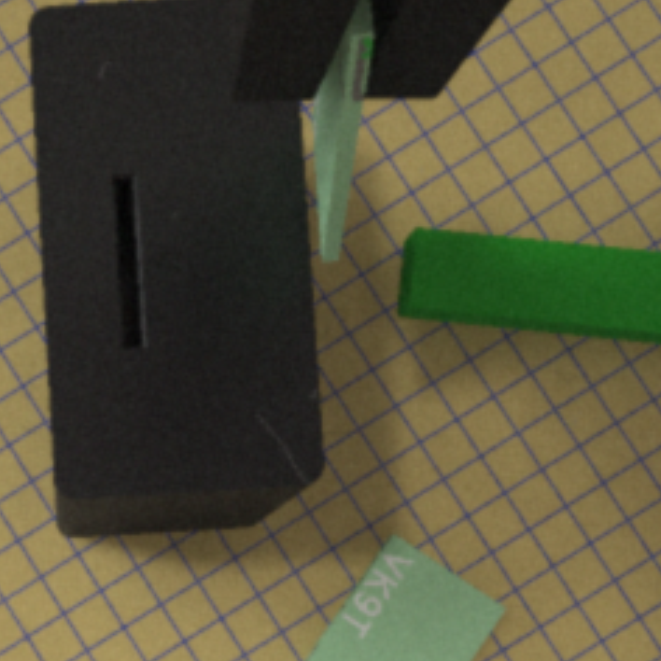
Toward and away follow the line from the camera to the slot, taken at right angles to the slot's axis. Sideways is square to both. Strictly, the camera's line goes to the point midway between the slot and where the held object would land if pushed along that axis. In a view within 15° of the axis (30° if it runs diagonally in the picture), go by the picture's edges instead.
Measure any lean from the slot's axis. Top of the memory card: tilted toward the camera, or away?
Away

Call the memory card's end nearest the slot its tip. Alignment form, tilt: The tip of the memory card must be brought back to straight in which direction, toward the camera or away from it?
The tip must be brought back 8.9° away from the camera.

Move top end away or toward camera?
toward

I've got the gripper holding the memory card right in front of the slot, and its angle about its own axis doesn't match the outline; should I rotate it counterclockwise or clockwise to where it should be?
Rotate it 3.2° counterclockwise.

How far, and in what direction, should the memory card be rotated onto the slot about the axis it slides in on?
3.2 degrees counterclockwise

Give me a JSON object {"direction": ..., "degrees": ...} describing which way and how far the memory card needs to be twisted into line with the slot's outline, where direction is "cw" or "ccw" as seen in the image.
{"direction": "ccw", "degrees": 3.2}

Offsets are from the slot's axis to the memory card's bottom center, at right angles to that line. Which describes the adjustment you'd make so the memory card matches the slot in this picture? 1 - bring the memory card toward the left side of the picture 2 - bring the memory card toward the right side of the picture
1

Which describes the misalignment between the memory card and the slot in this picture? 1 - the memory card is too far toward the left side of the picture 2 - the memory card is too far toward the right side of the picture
2

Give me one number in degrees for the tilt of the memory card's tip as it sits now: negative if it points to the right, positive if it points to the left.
-15.8°

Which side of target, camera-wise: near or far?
Far.

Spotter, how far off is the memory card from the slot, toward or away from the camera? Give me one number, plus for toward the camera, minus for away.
-17 mm
